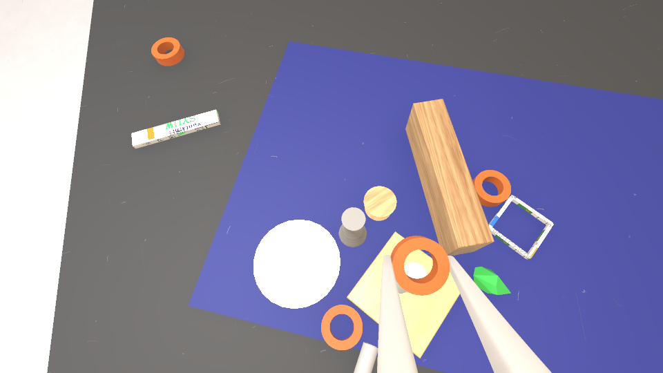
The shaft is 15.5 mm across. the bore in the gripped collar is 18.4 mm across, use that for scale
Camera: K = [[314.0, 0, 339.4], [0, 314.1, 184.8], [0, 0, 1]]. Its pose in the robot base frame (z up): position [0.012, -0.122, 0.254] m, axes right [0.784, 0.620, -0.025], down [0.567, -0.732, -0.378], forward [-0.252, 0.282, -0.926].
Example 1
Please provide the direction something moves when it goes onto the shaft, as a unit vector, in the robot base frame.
[0.00, 0.00, -1.00]
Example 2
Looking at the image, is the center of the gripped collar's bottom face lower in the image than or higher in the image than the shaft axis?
higher
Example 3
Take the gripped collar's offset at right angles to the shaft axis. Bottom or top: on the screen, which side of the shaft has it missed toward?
top
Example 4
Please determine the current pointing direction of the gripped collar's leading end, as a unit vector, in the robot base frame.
[-0.19, 0.26, -0.95]
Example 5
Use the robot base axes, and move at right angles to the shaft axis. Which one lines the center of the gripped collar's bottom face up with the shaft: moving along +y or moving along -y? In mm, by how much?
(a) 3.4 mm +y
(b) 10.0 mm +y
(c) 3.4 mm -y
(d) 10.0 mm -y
c
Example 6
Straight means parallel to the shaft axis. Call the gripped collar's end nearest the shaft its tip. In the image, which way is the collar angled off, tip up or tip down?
Tip up
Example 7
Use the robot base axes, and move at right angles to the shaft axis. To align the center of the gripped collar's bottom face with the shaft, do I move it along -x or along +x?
+x
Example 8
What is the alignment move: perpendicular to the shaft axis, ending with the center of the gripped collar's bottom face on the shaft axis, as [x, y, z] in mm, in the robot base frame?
[4.2, -3.4, 0.0]
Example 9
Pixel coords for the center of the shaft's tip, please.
[414, 274]
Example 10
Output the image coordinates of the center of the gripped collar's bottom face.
[416, 262]
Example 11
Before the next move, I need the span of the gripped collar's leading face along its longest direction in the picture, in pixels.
55 px
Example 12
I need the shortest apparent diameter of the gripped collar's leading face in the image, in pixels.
53 px
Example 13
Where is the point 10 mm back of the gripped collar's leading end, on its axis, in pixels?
[420, 266]
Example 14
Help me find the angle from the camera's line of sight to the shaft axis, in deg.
13°
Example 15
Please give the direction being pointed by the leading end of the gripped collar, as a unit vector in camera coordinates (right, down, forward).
[0.04, 0.06, 1.00]
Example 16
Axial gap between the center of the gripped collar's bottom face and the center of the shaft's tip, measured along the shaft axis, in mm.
Can't tell exactly from nearly end-on: roughly 3 to 25 mm. A side view would settle it.
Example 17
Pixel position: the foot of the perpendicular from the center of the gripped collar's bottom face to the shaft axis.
[419, 271]
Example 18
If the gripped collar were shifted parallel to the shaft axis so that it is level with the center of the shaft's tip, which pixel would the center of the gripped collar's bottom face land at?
[411, 266]
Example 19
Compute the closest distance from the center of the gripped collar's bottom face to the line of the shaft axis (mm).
5.4 mm
